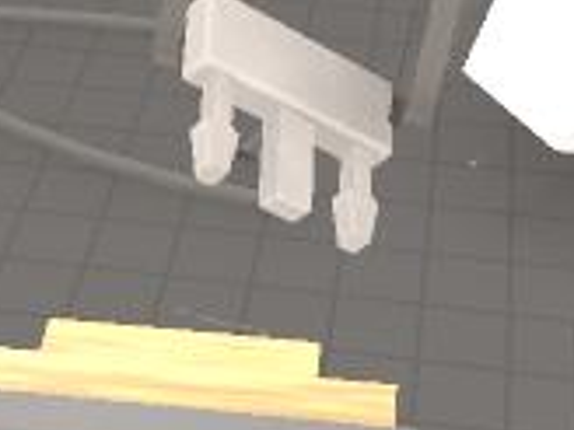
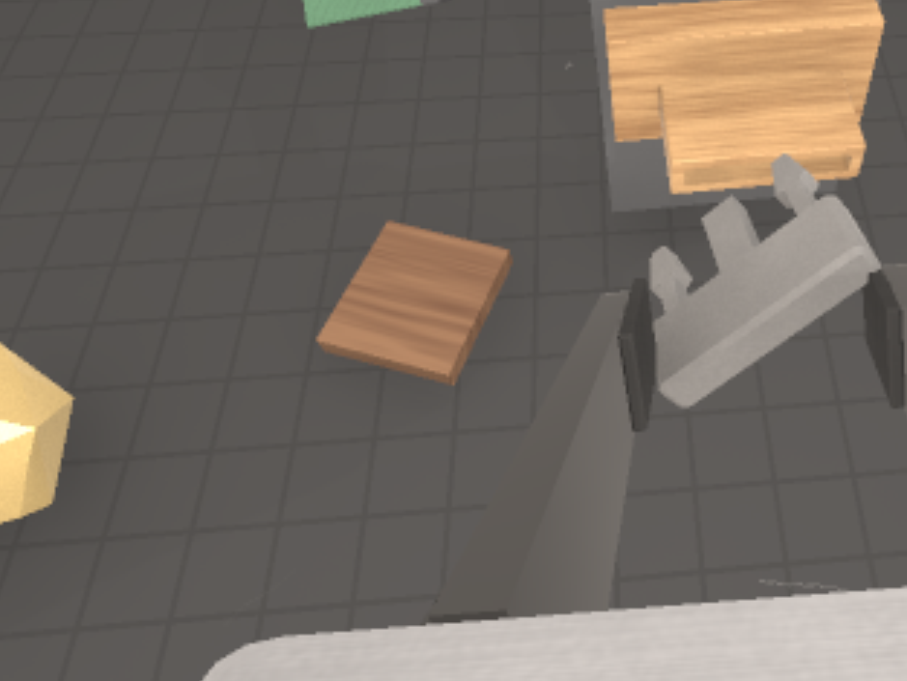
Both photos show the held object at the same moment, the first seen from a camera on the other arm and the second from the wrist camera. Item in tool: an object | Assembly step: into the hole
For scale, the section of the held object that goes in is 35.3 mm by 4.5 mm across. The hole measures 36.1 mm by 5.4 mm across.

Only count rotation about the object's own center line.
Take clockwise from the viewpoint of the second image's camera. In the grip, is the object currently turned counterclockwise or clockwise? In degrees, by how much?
counterclockwise, 31°
